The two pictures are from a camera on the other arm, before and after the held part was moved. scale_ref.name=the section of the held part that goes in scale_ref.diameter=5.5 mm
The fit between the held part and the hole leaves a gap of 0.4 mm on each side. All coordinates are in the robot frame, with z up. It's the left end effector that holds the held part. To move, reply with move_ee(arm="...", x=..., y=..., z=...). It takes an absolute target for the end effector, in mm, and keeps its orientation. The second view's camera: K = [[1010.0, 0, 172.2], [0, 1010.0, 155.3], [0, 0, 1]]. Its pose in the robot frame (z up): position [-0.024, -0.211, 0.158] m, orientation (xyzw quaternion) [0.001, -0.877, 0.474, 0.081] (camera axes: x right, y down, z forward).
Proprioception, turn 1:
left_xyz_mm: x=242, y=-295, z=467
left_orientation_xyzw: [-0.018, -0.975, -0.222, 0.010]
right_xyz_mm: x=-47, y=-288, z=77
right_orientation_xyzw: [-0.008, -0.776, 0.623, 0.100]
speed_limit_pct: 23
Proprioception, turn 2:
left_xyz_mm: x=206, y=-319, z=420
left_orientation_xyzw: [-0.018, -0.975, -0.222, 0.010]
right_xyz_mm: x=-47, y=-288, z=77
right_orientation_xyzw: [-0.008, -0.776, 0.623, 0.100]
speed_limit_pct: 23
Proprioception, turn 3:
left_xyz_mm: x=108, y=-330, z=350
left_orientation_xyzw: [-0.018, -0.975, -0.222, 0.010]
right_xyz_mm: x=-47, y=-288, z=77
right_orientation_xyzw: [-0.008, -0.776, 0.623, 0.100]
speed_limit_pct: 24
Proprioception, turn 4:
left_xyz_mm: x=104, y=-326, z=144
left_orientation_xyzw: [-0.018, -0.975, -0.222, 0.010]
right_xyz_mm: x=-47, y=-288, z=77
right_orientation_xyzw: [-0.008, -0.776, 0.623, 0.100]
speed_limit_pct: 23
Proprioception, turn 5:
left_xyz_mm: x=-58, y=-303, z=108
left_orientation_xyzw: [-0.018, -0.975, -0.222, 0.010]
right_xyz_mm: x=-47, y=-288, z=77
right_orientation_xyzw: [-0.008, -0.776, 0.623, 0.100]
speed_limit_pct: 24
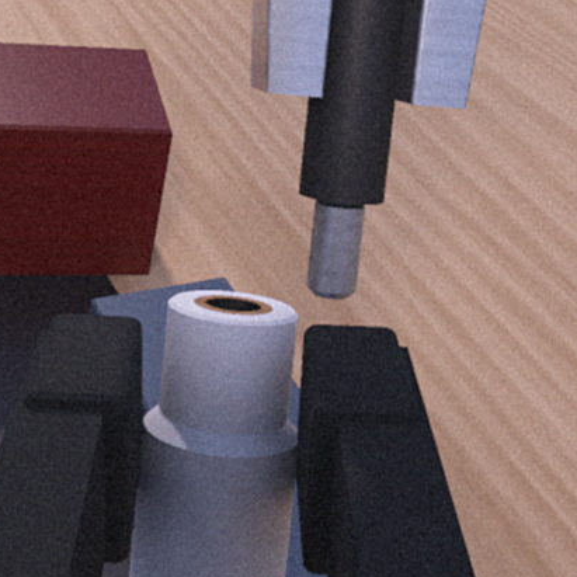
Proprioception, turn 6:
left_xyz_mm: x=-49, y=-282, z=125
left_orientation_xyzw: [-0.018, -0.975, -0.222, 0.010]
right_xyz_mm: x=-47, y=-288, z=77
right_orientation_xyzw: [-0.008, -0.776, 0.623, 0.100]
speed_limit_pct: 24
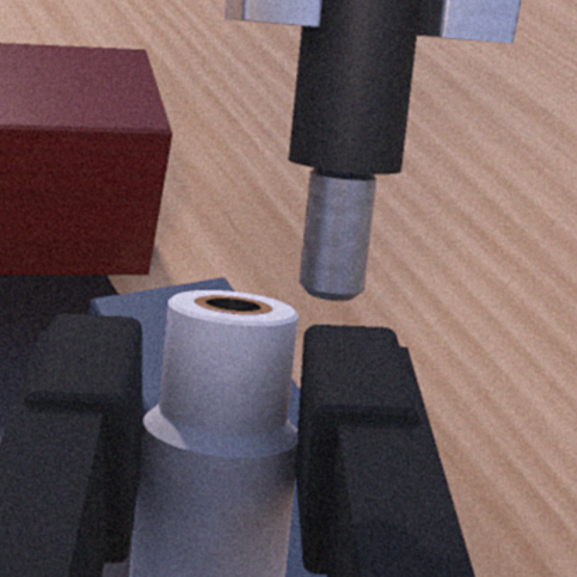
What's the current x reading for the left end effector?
-49
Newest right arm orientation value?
[-0.008, -0.776, 0.623, 0.100]
